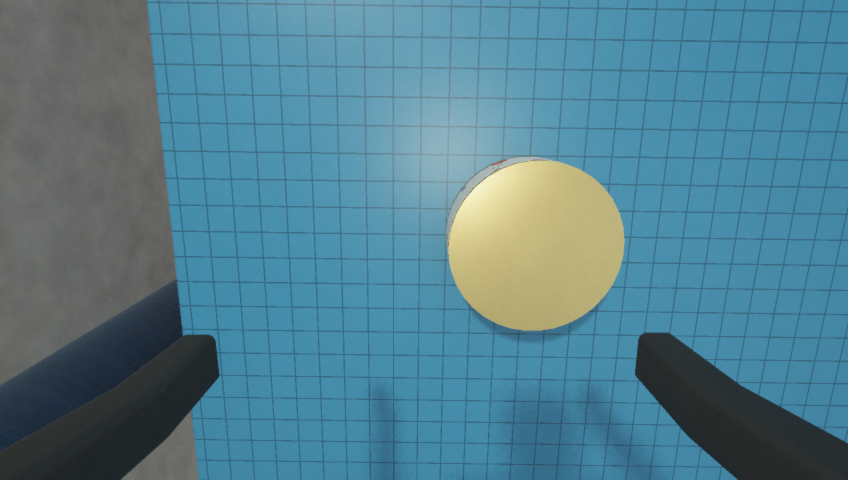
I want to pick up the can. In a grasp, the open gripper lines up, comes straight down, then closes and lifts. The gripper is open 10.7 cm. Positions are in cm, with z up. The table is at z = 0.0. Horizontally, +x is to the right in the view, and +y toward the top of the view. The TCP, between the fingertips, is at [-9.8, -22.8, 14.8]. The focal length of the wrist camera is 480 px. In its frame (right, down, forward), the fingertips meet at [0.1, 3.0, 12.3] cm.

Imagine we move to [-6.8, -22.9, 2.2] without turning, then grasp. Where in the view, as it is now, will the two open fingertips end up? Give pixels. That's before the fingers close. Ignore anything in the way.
[380, 243] and [589, 242]

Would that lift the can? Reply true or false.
false
